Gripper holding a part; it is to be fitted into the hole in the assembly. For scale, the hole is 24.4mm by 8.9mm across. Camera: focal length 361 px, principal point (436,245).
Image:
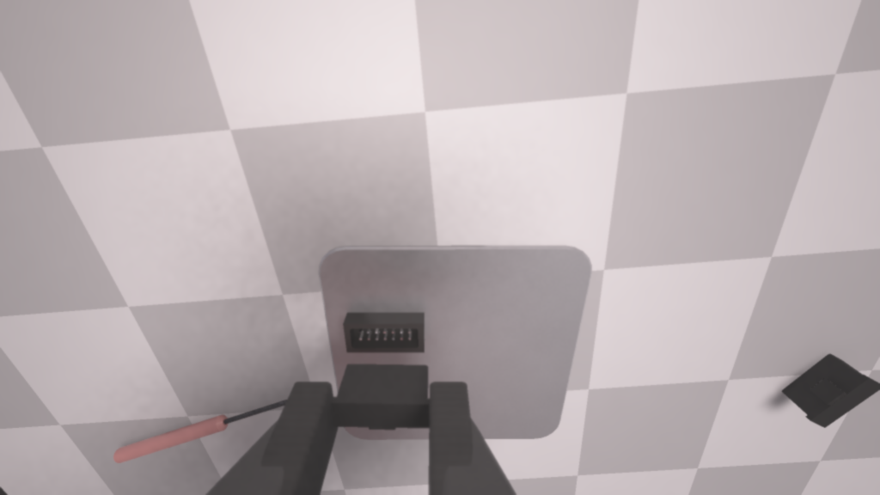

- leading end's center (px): (388,374)
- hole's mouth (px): (384,338)
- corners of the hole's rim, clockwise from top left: (349,328), (418,328), (418,348), (351,348)
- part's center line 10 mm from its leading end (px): (383,401)
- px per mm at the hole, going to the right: 2.8
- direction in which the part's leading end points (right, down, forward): [0.01, -0.43, 0.90]
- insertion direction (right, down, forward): [-0.01, -0.43, 0.90]
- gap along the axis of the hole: 23 mm
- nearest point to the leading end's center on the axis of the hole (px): (375,387)
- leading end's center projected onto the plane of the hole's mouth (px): (395,326)
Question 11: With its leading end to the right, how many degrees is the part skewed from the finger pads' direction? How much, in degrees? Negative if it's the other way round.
1
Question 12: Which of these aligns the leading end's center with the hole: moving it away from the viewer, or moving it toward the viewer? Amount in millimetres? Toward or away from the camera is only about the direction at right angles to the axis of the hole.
6 mm away
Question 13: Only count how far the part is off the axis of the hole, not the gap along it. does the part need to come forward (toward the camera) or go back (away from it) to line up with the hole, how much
back, 6 mm
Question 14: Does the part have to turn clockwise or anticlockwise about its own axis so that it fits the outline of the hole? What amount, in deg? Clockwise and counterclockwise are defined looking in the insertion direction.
0°
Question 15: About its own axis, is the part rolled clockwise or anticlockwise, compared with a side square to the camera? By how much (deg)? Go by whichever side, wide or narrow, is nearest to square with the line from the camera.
10° anticlockwise
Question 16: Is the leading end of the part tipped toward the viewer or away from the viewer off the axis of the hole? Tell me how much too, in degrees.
0°
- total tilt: 1°
